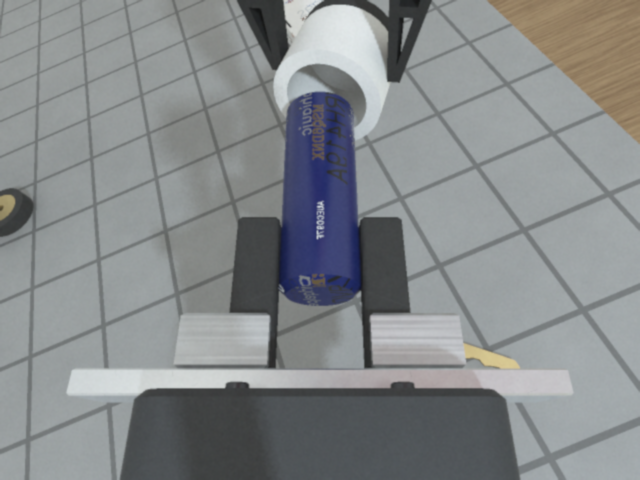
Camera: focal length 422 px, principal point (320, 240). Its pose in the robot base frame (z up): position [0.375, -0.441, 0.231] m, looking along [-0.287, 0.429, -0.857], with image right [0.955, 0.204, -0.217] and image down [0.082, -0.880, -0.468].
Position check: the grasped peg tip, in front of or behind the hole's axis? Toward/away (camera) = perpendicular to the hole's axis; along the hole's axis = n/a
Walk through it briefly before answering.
Tip at (320, 112), hole at (326, 101)
Gap along the axis ≈ 3.3 mm
Pushed straight in, it lands at (322, 106)
Its miss has a component of 5.9 px away from the viewer
Scale that way ≈ 2.24 px/mm
Offset = 5.9 / 2.24 = 2.6 mm
Answer: Behind
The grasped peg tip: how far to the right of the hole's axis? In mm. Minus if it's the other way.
-0.4
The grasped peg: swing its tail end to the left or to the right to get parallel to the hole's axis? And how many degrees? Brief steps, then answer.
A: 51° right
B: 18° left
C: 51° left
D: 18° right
Tip at (320, 112)
50 mm back along its center line: (320, 243)
If it were straight, that would be at (270, 227)
The difference has a component of 52.5 px to the right
At about 3.47 px/mm, that's 52.5 / 3.47 = 15.1 mm
Its tail end leans asin(15.1 / 50) = 18° that way, so its tip points to the left
Answer: B
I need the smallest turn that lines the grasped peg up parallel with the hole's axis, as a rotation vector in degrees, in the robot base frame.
[-10, -1, -15]
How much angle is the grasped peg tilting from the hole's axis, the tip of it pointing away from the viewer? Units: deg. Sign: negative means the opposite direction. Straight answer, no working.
-1
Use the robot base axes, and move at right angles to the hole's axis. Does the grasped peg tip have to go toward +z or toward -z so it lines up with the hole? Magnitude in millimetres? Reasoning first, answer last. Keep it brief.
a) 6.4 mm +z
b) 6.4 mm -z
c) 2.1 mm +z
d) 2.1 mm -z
Move to the right ≈ 0.4 mm, along [0.87, -0.11, -0.48]
Move away from the viewer ≈ -2.6 mm, along [-0.49, -0.08, -0.87]
z: 0.4 × -0.48 + -2.6 × -0.87 = 2.1 mm
Answer: c
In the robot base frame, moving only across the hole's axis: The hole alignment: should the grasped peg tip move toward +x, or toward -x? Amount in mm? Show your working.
Move to the right ≈ 0.4 mm, along [0.87, -0.11, -0.48]
Move away from the viewer ≈ -2.6 mm, along [-0.49, -0.08, -0.87]
x: 0.4 × 0.87 + -2.6 × -0.49 = 1.6 mm
Answer: 1.6 mm +x
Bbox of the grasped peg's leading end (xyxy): [292, 91, 347, 130]
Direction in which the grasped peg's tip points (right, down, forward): [0.00, -0.90, 0.44]
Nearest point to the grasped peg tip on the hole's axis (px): (323, 107)
